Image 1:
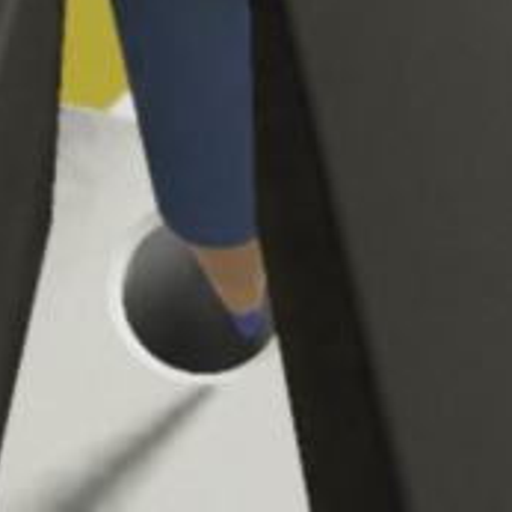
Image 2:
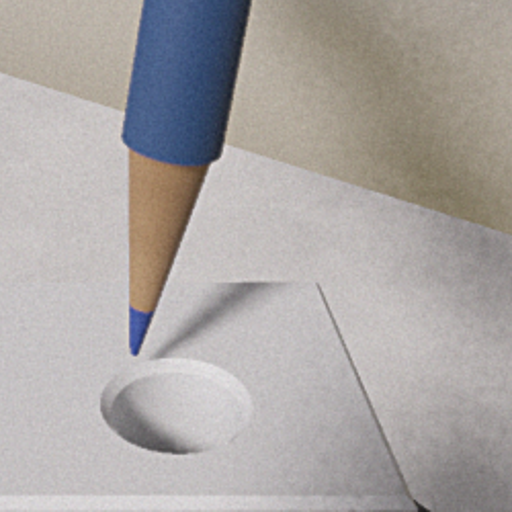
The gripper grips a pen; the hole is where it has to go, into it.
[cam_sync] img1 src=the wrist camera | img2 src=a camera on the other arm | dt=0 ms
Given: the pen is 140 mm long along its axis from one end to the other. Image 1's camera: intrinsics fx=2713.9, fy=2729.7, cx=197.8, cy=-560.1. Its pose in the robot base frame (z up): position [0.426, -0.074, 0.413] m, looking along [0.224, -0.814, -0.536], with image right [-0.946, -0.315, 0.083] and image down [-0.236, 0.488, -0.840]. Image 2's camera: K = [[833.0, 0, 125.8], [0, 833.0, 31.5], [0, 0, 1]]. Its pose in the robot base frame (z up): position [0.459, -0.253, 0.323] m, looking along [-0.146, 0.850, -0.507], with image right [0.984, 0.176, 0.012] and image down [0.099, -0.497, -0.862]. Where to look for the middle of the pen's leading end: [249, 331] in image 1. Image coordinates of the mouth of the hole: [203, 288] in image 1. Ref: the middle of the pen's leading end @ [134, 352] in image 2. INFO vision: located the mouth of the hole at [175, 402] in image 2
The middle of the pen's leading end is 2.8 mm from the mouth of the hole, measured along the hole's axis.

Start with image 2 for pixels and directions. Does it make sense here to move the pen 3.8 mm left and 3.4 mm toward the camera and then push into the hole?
No. That move goes the wrong way. Tilt the pen's back end 9° left and 3° away from the camera, pivoting on its leading end. Move the pen 3.8 mm right and 3.4 mm toward the camera. Then guide it straight in.
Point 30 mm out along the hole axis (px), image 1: [228, 113]
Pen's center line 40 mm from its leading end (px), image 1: [193, 34]
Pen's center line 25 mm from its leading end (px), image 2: [178, 106]
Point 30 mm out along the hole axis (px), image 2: [176, 82]
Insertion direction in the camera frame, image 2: [0.01, 0.98, 0.19]
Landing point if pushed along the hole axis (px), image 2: [134, 379]
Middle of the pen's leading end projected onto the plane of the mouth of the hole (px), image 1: [246, 345]

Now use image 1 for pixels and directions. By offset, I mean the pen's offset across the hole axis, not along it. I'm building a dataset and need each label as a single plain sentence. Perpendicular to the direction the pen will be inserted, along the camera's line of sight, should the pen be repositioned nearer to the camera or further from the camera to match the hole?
It should be repositioned further from the camera.

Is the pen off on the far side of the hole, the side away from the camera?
No
